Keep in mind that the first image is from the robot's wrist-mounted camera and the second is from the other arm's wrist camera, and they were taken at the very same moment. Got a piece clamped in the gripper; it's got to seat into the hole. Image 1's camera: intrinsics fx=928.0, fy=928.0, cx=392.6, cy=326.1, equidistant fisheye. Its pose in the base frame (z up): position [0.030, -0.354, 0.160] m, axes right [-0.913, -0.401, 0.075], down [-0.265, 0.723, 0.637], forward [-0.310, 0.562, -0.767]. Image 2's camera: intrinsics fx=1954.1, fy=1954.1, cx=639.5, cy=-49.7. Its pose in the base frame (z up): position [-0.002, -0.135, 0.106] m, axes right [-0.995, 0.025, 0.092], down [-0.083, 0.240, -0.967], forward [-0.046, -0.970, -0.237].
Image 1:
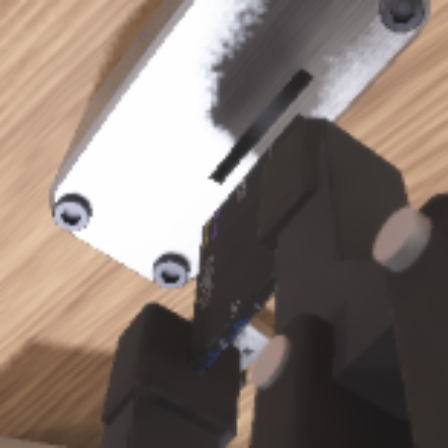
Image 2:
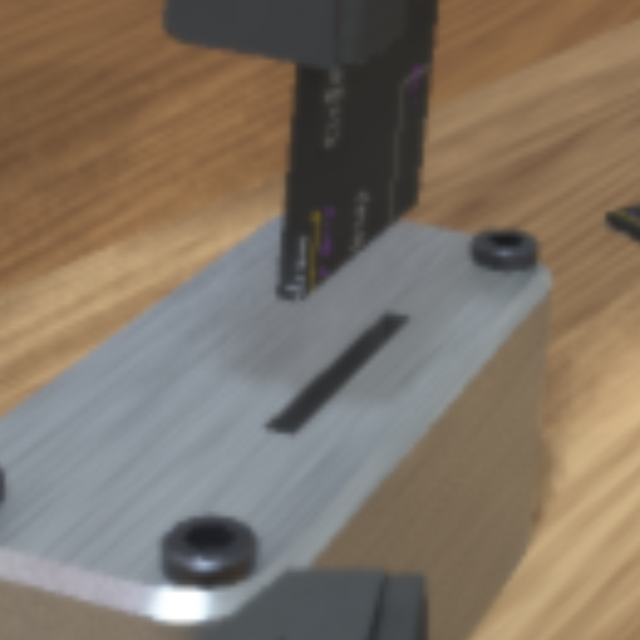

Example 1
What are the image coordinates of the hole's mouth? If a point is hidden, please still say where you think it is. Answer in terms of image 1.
(259,128)

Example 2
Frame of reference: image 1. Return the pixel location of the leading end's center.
(253,174)

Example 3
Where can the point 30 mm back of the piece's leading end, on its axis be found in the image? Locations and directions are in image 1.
(250,301)

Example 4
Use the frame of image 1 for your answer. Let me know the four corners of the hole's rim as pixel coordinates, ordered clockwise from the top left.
(301,67), (314,77), (220,186), (207,177)

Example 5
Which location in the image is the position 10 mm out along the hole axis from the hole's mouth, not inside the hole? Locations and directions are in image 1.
(255,159)

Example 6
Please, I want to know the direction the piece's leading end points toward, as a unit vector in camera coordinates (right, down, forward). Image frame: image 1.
[-0.11, -0.64, 0.76]

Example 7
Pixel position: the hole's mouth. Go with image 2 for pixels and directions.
(342,369)

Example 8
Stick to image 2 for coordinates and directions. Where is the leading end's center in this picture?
(351,249)

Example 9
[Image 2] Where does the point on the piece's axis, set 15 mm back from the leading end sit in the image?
(368,77)

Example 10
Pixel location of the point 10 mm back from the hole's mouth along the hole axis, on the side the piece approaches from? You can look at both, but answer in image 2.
(349,259)

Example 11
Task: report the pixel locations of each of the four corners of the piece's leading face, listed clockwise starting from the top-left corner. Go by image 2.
(275,298), (396,201), (418,206), (300,304)

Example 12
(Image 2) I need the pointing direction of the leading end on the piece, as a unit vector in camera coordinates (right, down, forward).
[-0.12, 0.96, 0.23]

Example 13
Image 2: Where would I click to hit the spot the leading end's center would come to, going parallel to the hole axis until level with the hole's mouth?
(343,377)

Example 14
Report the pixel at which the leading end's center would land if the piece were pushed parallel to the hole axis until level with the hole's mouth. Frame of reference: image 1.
(257,137)

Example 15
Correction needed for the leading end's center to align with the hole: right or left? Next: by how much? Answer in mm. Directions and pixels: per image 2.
0 mm

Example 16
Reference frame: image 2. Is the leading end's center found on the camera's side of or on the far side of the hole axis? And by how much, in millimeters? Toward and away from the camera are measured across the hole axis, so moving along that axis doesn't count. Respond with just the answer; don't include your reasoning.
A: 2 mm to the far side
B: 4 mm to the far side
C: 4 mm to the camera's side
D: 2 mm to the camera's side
D

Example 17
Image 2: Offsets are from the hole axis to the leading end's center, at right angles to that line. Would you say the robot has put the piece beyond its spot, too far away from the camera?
No

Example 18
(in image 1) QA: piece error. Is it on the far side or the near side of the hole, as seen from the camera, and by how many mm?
Far side, 2 mm

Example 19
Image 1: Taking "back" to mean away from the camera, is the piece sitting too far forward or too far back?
too far back

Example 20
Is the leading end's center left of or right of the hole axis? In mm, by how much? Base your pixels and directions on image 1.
0 mm
